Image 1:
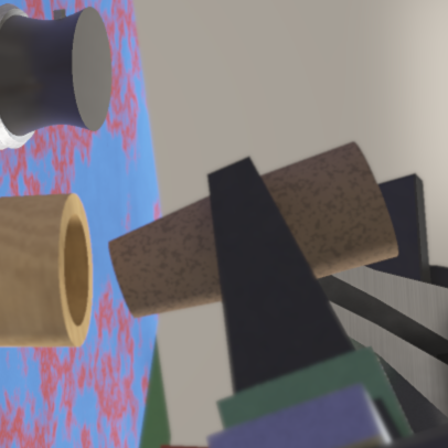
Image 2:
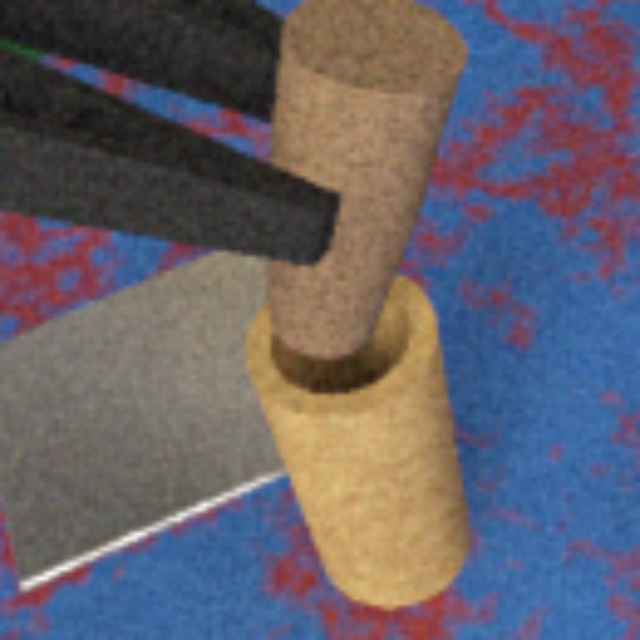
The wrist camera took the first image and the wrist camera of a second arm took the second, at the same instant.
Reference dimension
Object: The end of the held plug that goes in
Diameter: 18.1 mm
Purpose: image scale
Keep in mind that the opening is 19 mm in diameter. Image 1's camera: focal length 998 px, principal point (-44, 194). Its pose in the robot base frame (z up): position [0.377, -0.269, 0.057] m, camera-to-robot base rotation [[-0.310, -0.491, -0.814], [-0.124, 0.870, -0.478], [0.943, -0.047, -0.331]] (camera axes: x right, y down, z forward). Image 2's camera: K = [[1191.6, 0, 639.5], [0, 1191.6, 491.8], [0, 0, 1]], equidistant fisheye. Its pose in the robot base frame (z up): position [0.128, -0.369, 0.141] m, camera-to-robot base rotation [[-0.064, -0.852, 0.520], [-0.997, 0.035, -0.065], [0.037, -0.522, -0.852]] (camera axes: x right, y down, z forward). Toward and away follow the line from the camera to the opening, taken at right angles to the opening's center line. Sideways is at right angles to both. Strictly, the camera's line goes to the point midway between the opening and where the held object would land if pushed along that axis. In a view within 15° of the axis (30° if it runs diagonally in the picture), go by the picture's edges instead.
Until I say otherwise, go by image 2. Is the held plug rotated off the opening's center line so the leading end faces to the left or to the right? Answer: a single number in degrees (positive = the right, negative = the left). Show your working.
Leading end at (323, 317)
30 mm back along its center line: (357, 128)
If it were straight, that would be at (277, 139)
The difference has a component of 80.6 px to the right
At about 9.24 px/mm, that's 80.6 / 9.24 = 8.7 mm
Its rear end leans asin(8.7 / 30) = 17° that way, so its leading end points to the left
Answer: -17
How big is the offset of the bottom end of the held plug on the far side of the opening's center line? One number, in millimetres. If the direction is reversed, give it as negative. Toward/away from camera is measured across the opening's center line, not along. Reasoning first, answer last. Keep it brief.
Image 2: leading end at (323, 317), opening at (340, 336)
Image 1: leading end at (122, 279), opening at (77, 269)
Let g be the gap along the axis, d the offset away from image 2's camera, and s the offset to the right in image 2
s ≈ -1.5 mm
In image 2 it looks 3.0 mm out along the axis: 0.65 g + 0.76 d + 0.01 s = 3.0
In image 1 it looks 7.5 mm out along the axis: 0.98 g - 0.22 d + 0.03 s = 7.5
Solving: g = 7.2 mm, d = -2.2 mm
Answer: -2.2
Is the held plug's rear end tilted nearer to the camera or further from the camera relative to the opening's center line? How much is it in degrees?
0°
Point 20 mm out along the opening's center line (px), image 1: (198, 266)
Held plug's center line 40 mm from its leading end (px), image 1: (362, 202)
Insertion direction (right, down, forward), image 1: [-0.94, 0.05, 0.33]
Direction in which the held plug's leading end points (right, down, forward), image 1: [-0.91, 0.33, 0.25]
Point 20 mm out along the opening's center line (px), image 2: (313, 231)
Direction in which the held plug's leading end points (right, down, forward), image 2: [-0.31, 0.58, 0.75]
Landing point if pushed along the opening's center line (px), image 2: (332, 352)
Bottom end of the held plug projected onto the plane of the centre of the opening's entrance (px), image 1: (79, 280)
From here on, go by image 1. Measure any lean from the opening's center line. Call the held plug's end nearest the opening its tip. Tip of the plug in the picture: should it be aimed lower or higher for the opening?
higher
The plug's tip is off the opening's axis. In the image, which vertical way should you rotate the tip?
Up
